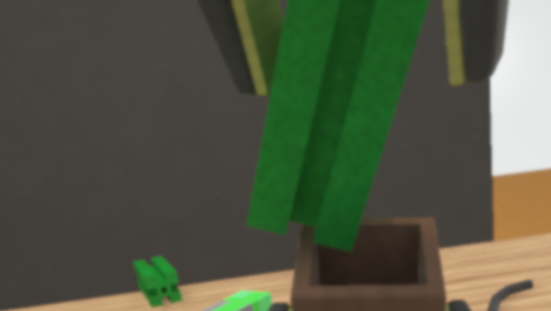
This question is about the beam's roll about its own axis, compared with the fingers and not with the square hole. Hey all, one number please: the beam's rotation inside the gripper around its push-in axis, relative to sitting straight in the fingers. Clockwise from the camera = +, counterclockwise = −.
-19°
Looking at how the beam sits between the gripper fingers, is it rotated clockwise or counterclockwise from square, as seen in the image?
Counterclockwise
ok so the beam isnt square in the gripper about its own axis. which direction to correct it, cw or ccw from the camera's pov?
cw
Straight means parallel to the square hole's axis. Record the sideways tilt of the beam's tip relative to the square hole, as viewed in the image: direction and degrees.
Left, 17°
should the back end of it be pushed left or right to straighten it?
left
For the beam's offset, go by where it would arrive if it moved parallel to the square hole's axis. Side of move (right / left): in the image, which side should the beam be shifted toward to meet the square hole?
Right
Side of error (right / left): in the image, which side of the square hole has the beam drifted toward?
Left
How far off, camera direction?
10.4 mm too far from the camera.
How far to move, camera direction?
10.4 mm toward the camera.
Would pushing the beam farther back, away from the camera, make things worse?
Yes
